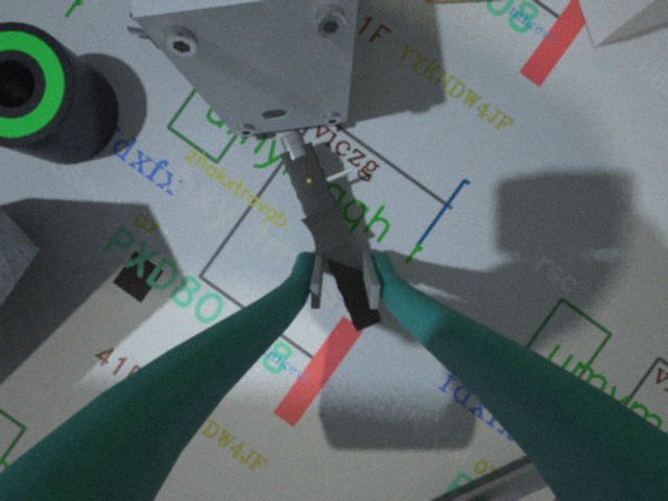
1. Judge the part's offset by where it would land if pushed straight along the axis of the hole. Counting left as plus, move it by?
4.1 mm
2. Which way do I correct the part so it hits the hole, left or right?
left
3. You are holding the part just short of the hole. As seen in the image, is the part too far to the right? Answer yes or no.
Yes
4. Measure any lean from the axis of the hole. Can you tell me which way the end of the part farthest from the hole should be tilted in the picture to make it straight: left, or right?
Left
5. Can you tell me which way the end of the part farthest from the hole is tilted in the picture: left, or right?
Right
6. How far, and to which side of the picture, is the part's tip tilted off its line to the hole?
16° to the left
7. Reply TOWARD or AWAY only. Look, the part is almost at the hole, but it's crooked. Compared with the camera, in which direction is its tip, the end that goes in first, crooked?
TOWARD
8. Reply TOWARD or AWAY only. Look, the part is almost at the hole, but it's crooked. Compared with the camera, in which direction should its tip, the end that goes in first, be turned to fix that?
AWAY
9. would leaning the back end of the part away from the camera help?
no
